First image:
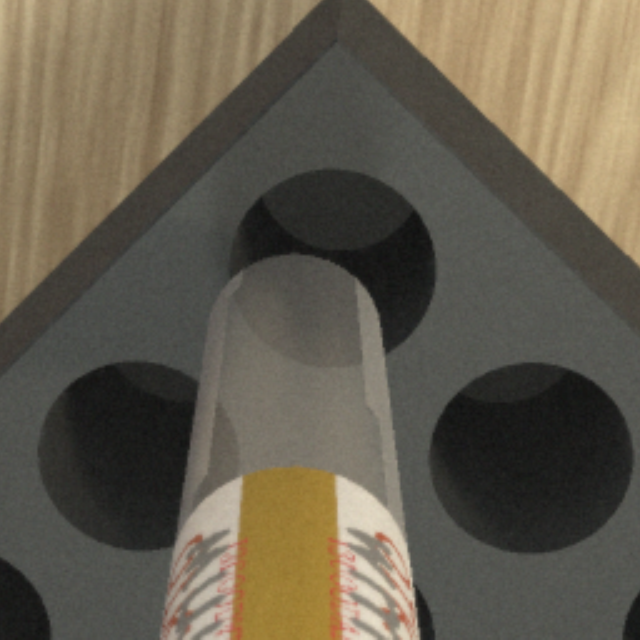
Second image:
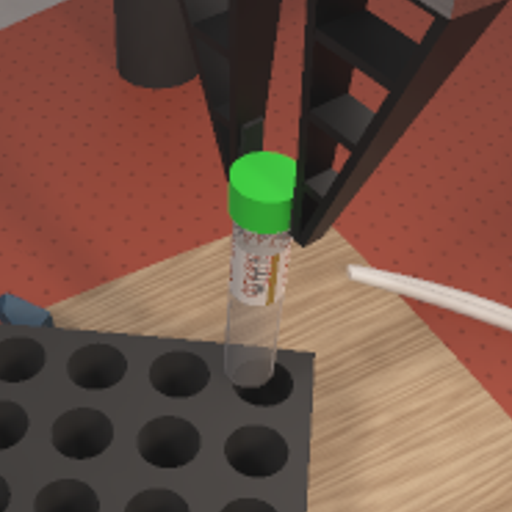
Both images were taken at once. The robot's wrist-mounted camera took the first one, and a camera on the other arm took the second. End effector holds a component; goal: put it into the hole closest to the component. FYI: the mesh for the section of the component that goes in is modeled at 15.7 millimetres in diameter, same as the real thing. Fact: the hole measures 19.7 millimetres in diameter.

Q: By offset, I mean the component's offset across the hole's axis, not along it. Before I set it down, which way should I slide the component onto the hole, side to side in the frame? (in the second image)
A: Right
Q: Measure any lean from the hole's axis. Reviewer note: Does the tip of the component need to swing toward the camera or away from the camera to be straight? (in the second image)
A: The tip needs to swing 3° toward the camera.
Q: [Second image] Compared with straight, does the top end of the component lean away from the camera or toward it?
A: toward
